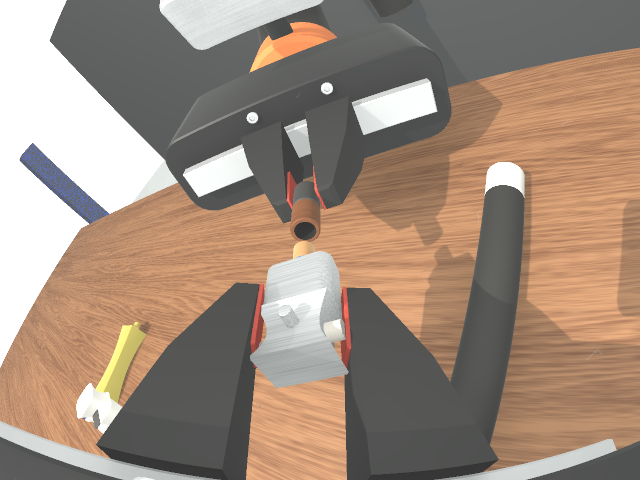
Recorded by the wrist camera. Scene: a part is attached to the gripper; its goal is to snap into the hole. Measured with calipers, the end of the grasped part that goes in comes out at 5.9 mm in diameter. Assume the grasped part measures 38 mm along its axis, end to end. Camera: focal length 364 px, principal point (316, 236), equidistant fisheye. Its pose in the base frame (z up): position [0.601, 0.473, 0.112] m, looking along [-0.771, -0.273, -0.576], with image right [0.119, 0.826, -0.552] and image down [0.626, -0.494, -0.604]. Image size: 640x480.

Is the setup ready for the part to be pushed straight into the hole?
Yes. It's lined up and straight, so slide it straight in.
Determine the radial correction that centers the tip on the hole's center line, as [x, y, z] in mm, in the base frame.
[0.0, 0.0, 0.0]
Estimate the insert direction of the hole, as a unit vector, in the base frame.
[-0.99, 0.07, -0.11]
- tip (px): (304, 249)
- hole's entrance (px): (305, 231)
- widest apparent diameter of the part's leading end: 22 px
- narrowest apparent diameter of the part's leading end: 17 px
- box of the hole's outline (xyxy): [294, 221, 316, 239]
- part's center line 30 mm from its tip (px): (301, 336)
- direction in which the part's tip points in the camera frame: [0.00, -0.59, 0.81]
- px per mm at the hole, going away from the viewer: 2.8
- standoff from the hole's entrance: 8.6 mm
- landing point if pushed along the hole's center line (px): (305, 230)
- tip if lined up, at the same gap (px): (304, 249)
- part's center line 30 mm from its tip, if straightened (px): (300, 336)
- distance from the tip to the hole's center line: 0.0 mm
